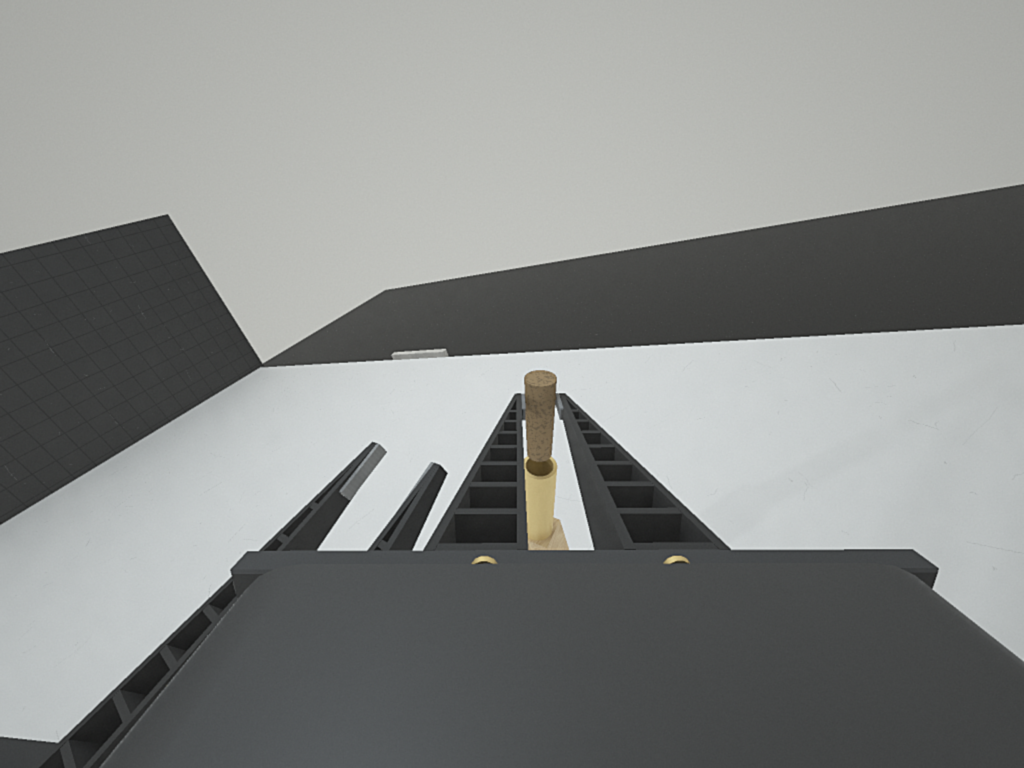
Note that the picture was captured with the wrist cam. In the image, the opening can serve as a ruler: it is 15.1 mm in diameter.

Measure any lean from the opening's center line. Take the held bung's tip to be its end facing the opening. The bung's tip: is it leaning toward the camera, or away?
toward
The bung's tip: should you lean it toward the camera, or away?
away
